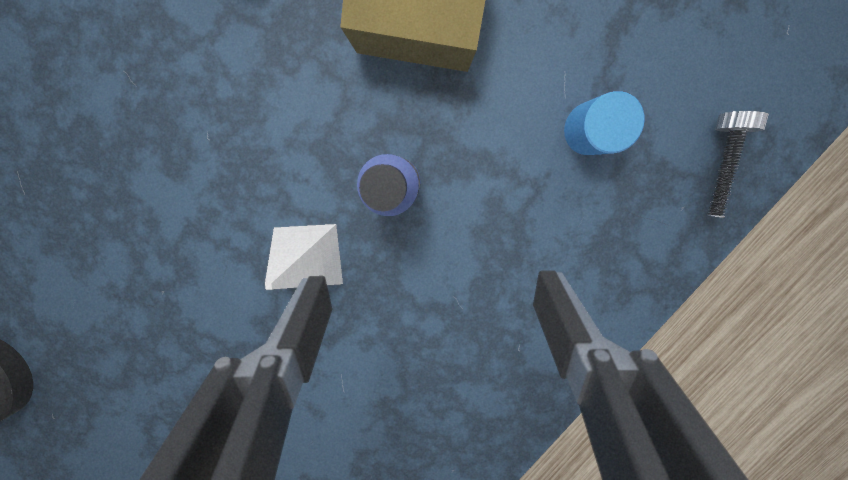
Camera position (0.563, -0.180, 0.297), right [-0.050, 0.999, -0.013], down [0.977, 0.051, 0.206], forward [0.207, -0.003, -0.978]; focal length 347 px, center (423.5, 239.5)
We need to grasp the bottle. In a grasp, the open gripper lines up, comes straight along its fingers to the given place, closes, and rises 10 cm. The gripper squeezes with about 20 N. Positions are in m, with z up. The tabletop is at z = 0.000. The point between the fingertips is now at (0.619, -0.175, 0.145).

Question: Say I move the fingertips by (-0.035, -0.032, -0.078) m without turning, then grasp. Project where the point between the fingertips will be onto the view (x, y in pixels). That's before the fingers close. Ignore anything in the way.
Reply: (385, 197)

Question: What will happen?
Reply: It's held firmly, and lifts cleanly.

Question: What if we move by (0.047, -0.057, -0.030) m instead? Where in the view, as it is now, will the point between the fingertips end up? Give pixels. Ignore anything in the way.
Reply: (326, 344)

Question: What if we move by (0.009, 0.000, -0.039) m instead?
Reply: (430, 281)

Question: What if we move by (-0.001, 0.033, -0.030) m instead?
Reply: (492, 272)

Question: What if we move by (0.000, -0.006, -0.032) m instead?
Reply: (419, 269)
